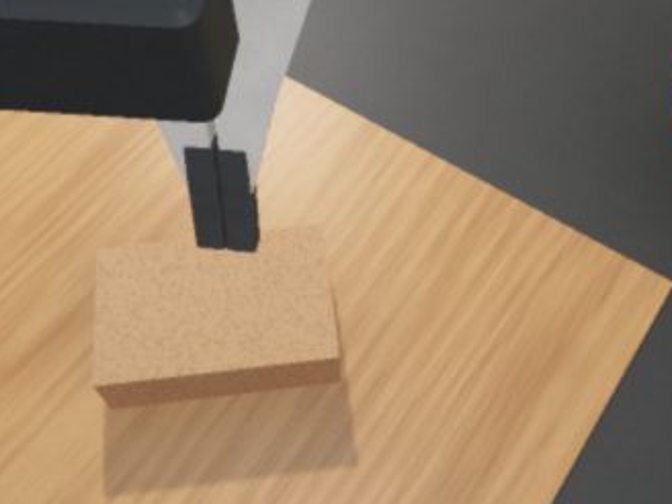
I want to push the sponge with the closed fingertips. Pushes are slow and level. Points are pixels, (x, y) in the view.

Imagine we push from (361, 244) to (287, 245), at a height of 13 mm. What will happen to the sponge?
It slides, and turns counterclockwise by about 15° (seen from above).
